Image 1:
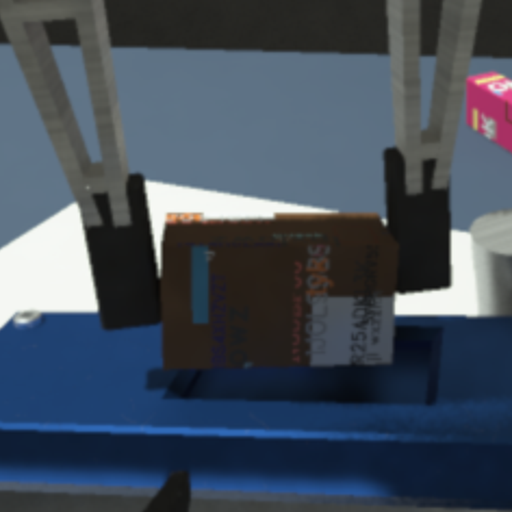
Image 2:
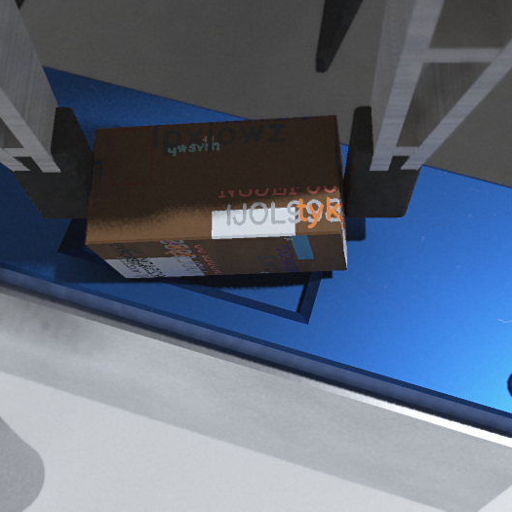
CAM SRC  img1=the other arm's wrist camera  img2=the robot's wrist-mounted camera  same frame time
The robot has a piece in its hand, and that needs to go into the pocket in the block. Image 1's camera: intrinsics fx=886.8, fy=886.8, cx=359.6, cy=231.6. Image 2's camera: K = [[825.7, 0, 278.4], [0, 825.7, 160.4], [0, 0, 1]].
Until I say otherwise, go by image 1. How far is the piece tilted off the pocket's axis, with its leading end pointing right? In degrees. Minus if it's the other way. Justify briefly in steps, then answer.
Leading end at [275, 344]
20 mm back along its center line: [277, 234]
If it were straight, that would be at [264, 238]
The difference has a component of 13.7 px right
At about 6.07 px/mm, that's 13.7 / 6.07 = 2.3 mm
Its rear end leans asin(2.3 / 20) = 7° that way, so its leading end points left
Answer: -7
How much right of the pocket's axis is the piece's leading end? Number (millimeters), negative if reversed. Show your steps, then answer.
Leading end at [275, 344], pocket at [310, 360]
Gap along the axis ≈ 2.9 mm
Pushed straight in, it lands at [277, 359]
Its miss has a component of 33.3 px left
Scale that way ≈ 5.78 px/mm
Offset = 33.3 / 5.78 = 5.8 mm
Answer: -5.8
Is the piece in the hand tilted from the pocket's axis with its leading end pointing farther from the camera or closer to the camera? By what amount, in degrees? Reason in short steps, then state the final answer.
If it were straight, the piece would be seen about 61° from end-on
It's seen about 66° from end-on
Its rear end leans 66 - 61 = 5° farther from the camera, so its leading end points closer to the camera
Answer: 5 deg closer
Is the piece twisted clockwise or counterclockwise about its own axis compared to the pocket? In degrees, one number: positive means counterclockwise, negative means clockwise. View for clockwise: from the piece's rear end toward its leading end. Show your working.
Across its leading end, its midline runs from [165, 347] to [381, 342]
Matched to the pocket, that would run from [171, 334] to [382, 355]
So it's rolled about 17° counterclockwise
Answer: 17
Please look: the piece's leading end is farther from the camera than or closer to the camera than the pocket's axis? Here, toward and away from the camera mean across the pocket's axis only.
farther
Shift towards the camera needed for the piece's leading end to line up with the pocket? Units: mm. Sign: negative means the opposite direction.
1.5
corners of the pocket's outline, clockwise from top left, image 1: [214, 328], [432, 331], [424, 398], [176, 392]
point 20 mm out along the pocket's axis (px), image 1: [301, 254]
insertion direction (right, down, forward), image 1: [0.06, 0.93, 0.37]
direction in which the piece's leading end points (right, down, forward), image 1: [-0.05, 0.96, 0.29]
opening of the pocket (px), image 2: [204, 218]
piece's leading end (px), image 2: [236, 221]
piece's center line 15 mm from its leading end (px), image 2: [219, 192]
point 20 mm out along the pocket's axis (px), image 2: [193, 169]
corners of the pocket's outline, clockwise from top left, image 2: [119, 136], [333, 193], [299, 310], [72, 244]
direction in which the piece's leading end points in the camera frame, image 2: [0.12, 0.37, 0.92]
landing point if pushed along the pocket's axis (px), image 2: [237, 228]
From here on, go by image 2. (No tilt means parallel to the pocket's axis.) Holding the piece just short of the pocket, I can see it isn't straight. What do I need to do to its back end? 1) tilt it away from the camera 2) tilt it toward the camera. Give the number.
1
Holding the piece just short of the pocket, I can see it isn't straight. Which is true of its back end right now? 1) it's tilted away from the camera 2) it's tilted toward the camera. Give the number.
2
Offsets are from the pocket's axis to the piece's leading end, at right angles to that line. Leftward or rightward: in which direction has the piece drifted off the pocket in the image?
Rightward
